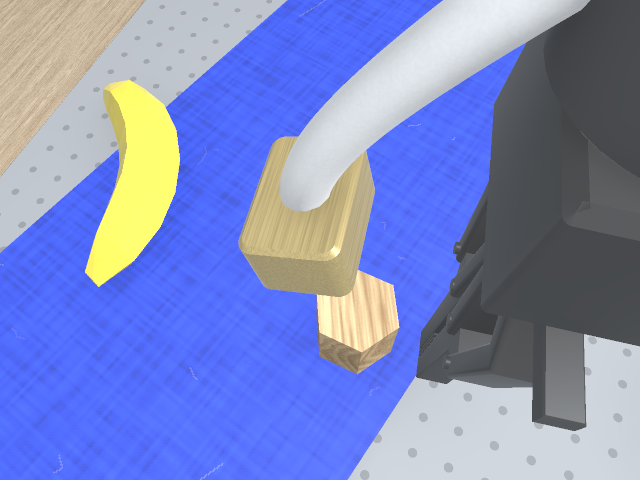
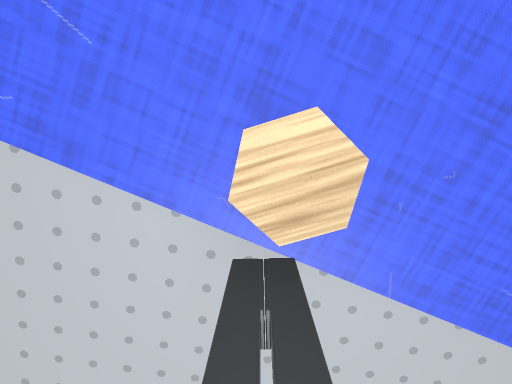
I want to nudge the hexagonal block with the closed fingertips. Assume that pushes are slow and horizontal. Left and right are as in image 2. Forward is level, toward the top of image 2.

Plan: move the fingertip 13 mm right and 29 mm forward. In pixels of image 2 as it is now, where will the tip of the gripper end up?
(304, 194)

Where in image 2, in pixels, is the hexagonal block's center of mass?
(290, 171)

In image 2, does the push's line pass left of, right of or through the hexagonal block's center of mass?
Right of it

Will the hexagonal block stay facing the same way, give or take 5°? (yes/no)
no

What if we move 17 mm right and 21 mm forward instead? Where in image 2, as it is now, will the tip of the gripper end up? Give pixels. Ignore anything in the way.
(316, 219)

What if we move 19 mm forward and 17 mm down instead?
(263, 208)
